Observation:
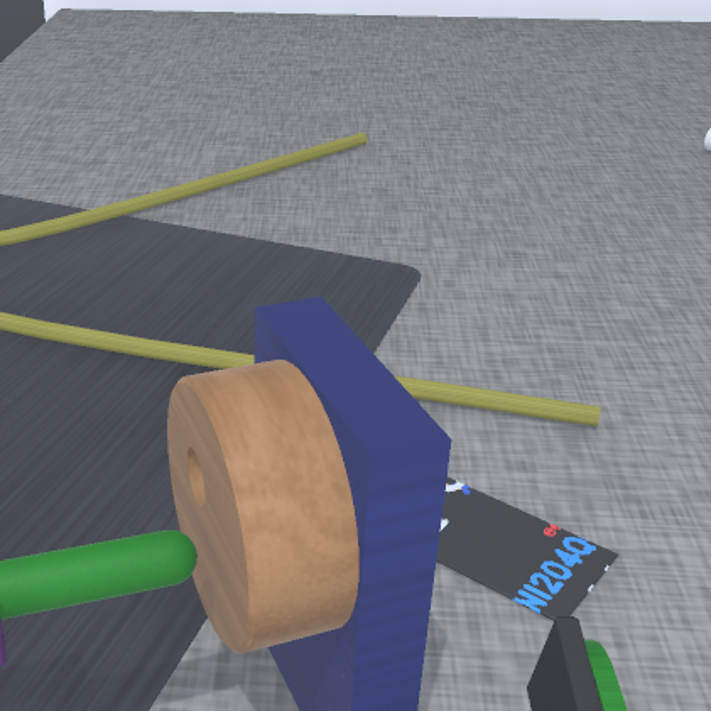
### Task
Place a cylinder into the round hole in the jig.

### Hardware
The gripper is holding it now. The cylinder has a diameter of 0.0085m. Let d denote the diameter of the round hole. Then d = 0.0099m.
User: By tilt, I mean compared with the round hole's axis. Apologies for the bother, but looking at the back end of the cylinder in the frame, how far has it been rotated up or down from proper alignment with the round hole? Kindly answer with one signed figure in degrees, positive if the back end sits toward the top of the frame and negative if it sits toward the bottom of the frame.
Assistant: +2°
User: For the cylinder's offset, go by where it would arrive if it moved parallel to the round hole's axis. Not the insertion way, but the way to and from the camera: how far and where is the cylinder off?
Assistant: 7 mm too close to the camera
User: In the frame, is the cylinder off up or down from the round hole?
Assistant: down
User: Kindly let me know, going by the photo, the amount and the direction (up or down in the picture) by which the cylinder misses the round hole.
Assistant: Down, 12 mm
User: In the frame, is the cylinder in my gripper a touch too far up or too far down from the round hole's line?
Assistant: down
